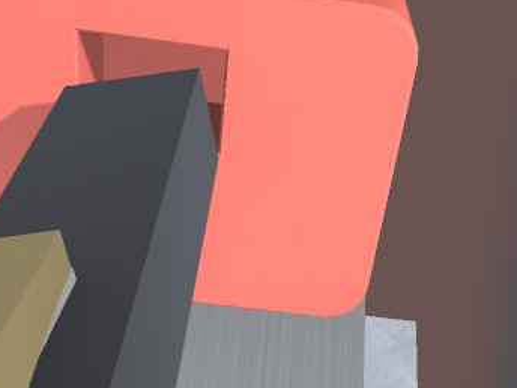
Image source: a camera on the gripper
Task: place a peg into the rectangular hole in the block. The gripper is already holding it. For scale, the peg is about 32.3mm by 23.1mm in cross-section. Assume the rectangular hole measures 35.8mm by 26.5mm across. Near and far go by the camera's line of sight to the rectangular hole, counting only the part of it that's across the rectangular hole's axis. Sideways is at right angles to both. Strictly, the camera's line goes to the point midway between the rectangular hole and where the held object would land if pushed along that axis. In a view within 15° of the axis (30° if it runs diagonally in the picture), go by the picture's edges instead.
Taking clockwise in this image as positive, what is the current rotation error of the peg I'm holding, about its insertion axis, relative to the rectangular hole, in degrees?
-16°
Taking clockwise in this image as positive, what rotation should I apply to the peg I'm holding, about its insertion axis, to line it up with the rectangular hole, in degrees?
+16°
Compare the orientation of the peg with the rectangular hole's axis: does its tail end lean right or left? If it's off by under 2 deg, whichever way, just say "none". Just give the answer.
none
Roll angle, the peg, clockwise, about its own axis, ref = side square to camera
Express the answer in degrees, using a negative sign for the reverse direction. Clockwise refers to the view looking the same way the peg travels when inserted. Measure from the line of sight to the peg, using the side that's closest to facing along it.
-33
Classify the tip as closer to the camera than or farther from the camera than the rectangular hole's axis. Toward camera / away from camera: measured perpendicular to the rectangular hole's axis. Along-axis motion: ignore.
Farther
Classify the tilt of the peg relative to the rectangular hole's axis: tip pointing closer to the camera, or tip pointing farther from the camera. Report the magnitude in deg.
0 deg
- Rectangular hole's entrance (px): (150, 94)
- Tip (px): (143, 123)
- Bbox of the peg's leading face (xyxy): [65, 67, 218, 174]
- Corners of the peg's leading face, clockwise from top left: (65, 86), (199, 67), (218, 158), (93, 174)
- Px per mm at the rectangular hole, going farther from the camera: 3.7
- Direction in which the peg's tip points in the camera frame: [0.02, -0.62, 0.78]
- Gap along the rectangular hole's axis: 10.6 mm
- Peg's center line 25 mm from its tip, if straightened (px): (125, 170)
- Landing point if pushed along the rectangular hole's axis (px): (150, 106)
